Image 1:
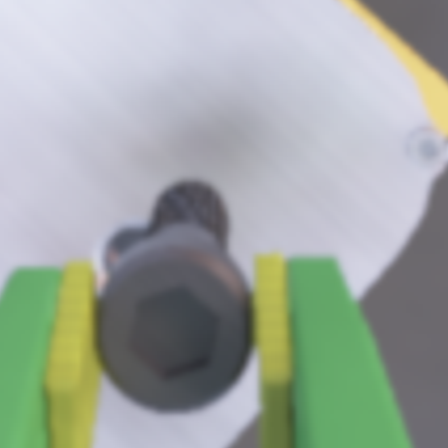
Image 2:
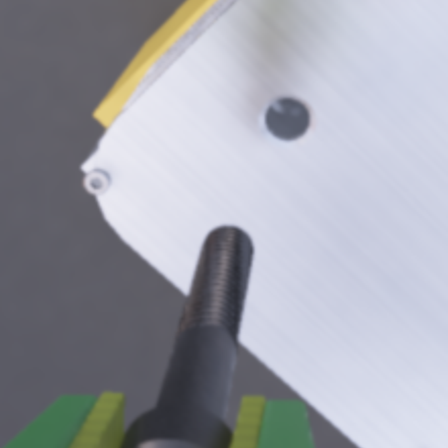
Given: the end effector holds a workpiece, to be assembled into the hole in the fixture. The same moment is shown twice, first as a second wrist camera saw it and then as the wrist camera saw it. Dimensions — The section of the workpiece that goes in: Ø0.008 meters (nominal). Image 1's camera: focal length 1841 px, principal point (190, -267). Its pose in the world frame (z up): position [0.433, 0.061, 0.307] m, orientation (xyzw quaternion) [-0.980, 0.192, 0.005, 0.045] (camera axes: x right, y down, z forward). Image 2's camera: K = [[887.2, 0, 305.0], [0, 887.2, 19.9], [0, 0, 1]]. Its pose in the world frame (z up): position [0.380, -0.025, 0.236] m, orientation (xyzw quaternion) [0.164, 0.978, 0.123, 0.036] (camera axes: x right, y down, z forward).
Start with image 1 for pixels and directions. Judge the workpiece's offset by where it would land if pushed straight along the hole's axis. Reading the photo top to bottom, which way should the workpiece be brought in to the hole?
Toward the bottom
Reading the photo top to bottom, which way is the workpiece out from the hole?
Toward the top
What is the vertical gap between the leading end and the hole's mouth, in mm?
27.2
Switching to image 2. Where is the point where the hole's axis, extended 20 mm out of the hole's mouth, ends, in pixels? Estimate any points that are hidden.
(280, 168)
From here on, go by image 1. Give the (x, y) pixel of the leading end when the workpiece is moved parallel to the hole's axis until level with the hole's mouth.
(196, 176)
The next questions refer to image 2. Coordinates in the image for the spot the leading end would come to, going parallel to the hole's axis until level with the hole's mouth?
(245, 170)
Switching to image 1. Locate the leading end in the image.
(190, 218)
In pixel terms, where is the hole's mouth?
(135, 263)
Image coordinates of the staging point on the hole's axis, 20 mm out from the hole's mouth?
(125, 301)
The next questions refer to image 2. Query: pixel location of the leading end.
(228, 247)
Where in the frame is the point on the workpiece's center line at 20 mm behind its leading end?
(210, 325)
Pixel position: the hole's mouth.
(287, 121)
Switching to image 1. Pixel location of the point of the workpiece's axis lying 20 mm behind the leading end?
(184, 257)
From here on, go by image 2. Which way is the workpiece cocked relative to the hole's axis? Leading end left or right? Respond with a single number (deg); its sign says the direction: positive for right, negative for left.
0
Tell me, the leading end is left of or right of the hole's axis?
left
